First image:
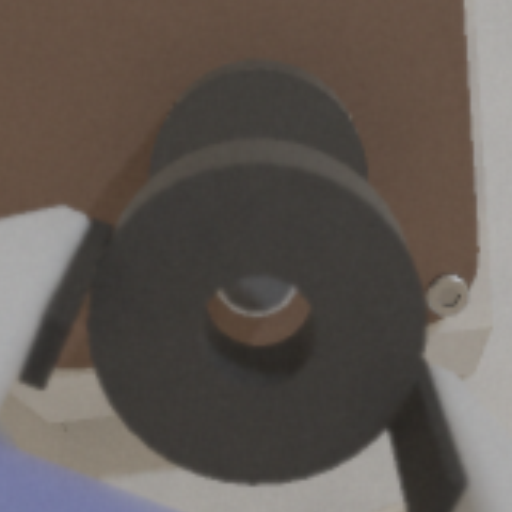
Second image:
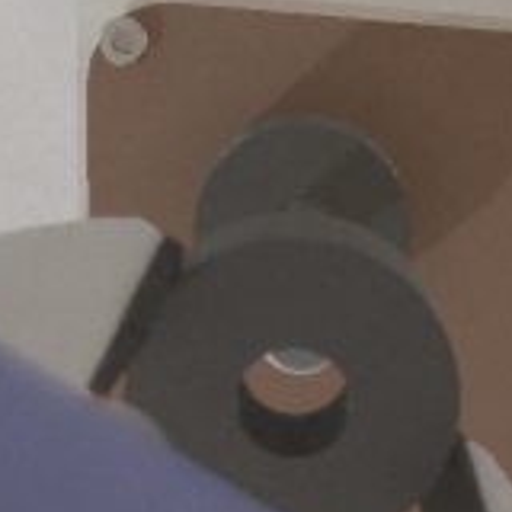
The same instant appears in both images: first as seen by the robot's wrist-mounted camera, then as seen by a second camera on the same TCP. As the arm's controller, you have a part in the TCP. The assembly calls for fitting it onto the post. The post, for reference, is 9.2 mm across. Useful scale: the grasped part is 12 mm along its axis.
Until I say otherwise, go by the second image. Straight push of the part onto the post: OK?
Yes. It's lined up and straight, so push it straight on.
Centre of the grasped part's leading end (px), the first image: (258, 294)
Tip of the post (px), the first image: (255, 276)
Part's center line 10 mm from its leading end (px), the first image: (258, 327)
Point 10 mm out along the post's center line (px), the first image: (254, 305)
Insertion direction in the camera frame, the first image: [-0.04, -0.39, 0.92]
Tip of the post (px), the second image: (300, 335)
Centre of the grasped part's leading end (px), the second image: (295, 364)
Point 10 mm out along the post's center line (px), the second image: (299, 365)
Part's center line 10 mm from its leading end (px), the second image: (293, 398)
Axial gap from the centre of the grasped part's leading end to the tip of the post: 8.2 mm
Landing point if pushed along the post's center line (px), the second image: (296, 339)
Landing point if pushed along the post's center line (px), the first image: (259, 271)
